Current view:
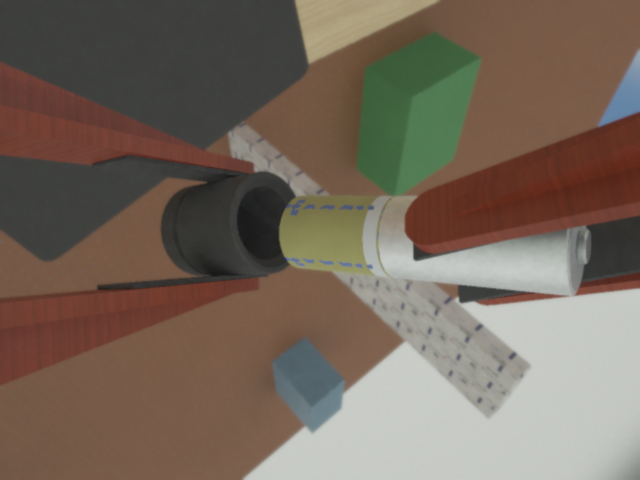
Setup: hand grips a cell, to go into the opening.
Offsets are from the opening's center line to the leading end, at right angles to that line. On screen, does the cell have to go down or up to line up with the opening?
Up
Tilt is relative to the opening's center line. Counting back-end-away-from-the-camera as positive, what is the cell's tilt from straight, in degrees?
4 degrees
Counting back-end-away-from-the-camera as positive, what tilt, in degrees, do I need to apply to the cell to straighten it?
-4 degrees
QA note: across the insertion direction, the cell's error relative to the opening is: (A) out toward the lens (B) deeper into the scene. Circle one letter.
B
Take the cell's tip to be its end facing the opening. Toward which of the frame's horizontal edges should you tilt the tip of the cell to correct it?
Toward the bottom edge
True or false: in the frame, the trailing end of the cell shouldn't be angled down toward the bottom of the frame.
True
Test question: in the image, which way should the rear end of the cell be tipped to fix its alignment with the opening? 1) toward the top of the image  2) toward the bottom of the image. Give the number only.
1
